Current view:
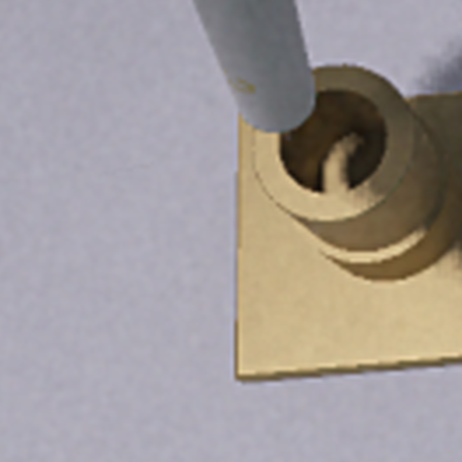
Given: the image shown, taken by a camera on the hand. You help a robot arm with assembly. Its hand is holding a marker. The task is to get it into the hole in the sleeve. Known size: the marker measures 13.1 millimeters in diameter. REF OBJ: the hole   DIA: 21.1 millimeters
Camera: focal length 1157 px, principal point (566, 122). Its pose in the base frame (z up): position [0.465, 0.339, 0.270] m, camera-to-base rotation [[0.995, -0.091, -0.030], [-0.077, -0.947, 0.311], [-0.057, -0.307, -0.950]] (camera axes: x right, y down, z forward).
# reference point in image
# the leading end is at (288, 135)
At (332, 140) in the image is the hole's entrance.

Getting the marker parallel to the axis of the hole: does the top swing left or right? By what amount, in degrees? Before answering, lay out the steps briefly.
Leading end at (288, 135)
50 mm back along its center line: (253, 26)
If it were straight, that would be at (189, 32)
The difference has a component of 62.0 px right
At about 6.83 px/mm, that's 62.0 / 6.83 = 9.1 mm
Its top leans asin(9.1 / 50) = 10° that way, so its leading end points left
Answer: Left, 10°
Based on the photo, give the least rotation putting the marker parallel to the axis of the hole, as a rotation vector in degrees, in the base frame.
[0, -11, 0]
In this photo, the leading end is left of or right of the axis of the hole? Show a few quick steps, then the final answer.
Leading end at (288, 135), hole at (332, 140)
Gap along the axis ≈ 6.8 mm
Pushed straight in, it lands at (298, 145)
Its miss has a component of 33.7 px left
Scale that way ≈ 5.19 px/mm
Offset = 33.7 / 5.19 = 6.5 mm
Answer: Left
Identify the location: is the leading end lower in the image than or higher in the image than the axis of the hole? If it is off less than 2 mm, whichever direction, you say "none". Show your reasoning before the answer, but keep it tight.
Leading end at (288, 135), hole at (332, 140)
Gap along the axis ≈ 6.8 mm
Pushed straight in, it lands at (298, 145)
Its miss has a component of 4.4 px down in the image
Scale that way ≈ 5.05 px/mm
Offset = 4.4 / 5.05 = 0.9 mm
Answer: none
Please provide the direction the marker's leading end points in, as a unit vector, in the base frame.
[-0.18, -0.01, -0.98]
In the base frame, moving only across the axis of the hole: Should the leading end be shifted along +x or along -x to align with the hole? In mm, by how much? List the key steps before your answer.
Move right ≈ 6.5 mm, along [1.00, -0.08, 0.00]
Move down in the image ≈ -0.9 mm, along [-0.08, -1.00, 0.00]
x: 6.5 × 1.0 + -0.9 × -0.08 = 6.6 mm
Answer: +x, 6.6 mm
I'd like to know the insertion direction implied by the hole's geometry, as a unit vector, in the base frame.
[0.00, 0.00, -1.00]
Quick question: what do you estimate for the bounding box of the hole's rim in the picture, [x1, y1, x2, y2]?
[278, 88, 387, 194]
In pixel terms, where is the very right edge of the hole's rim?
(387, 139)
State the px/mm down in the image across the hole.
5.0
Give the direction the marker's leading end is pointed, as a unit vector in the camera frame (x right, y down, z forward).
[-0.13, 0.32, 0.94]
